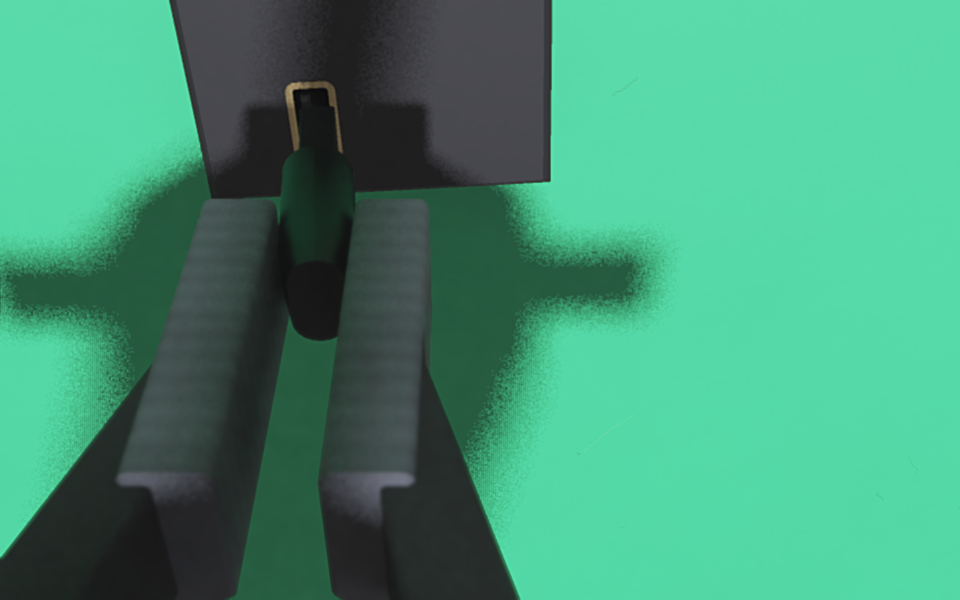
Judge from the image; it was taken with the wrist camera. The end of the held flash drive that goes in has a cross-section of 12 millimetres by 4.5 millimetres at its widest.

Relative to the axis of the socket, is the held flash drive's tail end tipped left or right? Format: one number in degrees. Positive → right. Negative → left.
3
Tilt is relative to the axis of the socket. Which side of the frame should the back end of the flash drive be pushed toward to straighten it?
Left
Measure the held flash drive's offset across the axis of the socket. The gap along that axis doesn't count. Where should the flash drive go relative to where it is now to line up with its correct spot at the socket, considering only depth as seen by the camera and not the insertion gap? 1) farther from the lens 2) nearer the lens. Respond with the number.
1
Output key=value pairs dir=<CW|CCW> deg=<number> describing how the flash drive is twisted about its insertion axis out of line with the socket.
dir=CW deg=2
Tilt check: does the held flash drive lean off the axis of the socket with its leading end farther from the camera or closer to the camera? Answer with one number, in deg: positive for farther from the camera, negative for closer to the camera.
1
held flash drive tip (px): (321, 145)
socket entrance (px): (315, 126)
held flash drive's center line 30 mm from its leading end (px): (318, 283)
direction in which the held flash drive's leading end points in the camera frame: [-0.09, -0.63, 0.77]
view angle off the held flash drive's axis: 31 deg
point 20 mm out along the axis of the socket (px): (305, 204)
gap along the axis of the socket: 13 mm
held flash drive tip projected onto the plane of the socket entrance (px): (326, 96)
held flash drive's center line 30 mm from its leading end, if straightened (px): (306, 284)
